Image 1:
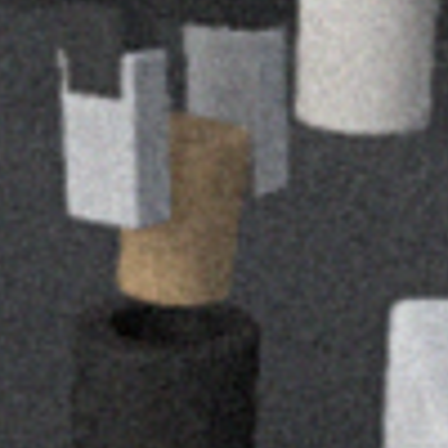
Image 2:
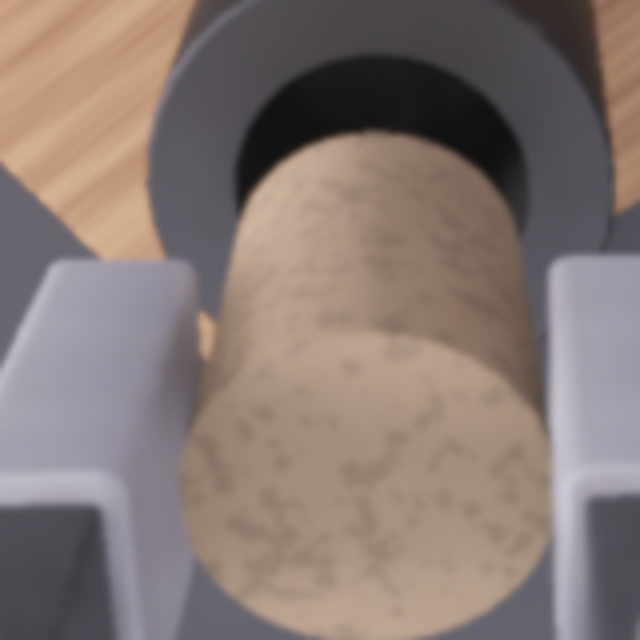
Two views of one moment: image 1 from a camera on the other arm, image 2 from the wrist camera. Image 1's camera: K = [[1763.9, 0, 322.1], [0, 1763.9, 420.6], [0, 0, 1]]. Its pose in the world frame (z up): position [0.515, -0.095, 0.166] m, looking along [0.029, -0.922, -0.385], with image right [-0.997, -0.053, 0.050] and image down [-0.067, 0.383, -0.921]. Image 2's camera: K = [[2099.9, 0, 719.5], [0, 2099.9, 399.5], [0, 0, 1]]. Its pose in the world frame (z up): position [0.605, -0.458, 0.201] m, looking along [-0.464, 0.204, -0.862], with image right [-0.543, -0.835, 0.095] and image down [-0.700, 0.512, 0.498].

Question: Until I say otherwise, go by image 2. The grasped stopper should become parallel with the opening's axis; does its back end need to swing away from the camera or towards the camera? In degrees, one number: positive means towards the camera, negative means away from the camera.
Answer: +3

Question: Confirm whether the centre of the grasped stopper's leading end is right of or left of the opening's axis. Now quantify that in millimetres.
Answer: right, 0.3 mm

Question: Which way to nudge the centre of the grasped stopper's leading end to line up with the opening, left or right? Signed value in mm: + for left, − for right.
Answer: +0.3

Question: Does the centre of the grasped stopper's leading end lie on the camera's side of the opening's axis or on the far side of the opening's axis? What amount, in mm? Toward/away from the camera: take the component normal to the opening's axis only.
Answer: far side, 1.8 mm

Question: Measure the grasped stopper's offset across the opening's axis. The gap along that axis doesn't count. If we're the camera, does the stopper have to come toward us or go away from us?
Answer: toward us

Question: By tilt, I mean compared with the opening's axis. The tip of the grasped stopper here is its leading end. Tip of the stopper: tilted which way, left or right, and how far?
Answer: 2° to the left

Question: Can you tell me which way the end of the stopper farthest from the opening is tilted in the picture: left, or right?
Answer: Right
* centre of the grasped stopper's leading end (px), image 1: (174, 285)
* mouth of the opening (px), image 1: (166, 324)
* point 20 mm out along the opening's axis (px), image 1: (168, 223)
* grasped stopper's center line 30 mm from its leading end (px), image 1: (186, 130)
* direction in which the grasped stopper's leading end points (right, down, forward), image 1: [-0.10, 0.91, 0.39]
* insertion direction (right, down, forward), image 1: [-0.05, 0.92, 0.39]
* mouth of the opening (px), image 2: (383, 193)
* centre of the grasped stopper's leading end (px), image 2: (380, 261)
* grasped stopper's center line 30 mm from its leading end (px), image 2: (370, 494)
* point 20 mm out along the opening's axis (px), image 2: (370, 313)
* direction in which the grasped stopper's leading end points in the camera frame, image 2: [-0.12, -0.54, 0.83]
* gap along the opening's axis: 8.2 mm
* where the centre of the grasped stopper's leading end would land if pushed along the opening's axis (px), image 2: (384, 215)
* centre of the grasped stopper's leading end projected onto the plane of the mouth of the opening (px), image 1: (173, 326)
